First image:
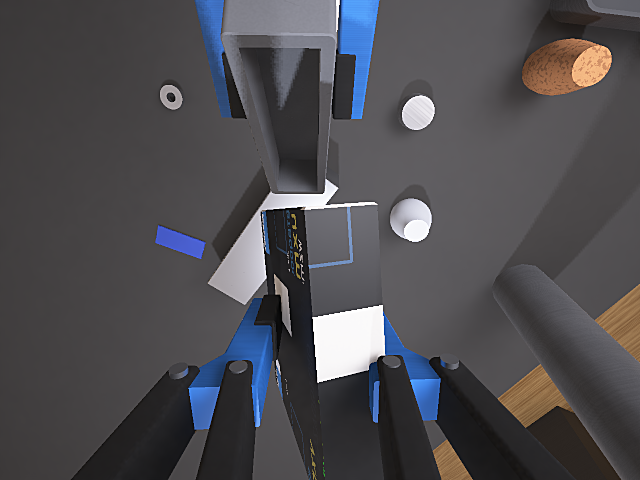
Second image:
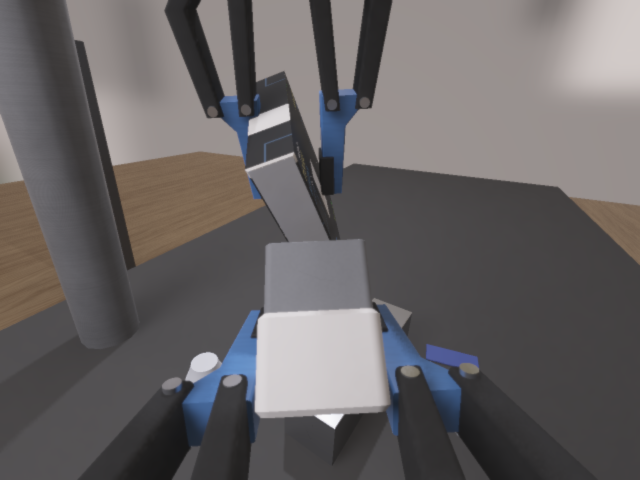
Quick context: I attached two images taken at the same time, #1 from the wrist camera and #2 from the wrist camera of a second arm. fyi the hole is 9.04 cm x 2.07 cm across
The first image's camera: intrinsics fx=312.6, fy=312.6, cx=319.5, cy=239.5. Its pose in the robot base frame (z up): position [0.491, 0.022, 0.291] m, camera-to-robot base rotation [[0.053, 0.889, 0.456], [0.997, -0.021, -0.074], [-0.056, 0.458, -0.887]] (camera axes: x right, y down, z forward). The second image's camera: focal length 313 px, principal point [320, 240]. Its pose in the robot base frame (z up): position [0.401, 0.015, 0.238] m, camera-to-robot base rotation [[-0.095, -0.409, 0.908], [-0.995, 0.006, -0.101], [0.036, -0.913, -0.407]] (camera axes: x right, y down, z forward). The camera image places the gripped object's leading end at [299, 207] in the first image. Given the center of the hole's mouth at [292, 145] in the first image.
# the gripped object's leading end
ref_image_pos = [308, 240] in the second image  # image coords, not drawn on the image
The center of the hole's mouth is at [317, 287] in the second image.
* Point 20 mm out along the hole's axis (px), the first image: [290, 192]
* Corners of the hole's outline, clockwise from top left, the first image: [238, 47], [320, 48], [317, 191], [278, 191]
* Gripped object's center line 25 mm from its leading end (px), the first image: [304, 270]
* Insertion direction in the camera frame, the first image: [0.00, -0.97, 0.25]
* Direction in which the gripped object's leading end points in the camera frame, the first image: [-0.07, -0.99, -0.11]
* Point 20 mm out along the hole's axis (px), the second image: [315, 244]
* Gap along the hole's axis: 2.4 cm
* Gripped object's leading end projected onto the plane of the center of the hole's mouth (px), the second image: [310, 290]
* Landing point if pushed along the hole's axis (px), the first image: [300, 151]

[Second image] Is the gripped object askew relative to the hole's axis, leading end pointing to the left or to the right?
Right

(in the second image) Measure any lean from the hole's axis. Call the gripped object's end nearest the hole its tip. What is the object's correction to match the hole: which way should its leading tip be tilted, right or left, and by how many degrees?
Left, 4 degrees

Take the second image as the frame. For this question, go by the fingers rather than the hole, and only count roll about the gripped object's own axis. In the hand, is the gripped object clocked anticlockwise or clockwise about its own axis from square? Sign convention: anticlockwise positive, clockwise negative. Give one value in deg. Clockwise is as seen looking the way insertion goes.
-16

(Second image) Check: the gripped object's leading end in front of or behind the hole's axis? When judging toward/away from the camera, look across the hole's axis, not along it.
Behind

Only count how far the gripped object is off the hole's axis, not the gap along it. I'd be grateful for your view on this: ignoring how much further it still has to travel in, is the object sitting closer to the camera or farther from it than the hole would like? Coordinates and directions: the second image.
farther

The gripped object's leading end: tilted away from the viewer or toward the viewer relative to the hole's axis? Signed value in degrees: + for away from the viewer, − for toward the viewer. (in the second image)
-21

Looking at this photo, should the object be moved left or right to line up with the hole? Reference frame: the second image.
It should be moved right.

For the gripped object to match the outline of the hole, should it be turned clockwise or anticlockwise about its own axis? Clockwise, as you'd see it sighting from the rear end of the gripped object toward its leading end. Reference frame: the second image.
Anticlockwise

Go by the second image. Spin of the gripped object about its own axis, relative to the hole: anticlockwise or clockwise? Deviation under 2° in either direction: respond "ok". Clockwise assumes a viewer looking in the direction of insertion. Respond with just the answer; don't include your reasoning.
Clockwise

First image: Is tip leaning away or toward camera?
toward
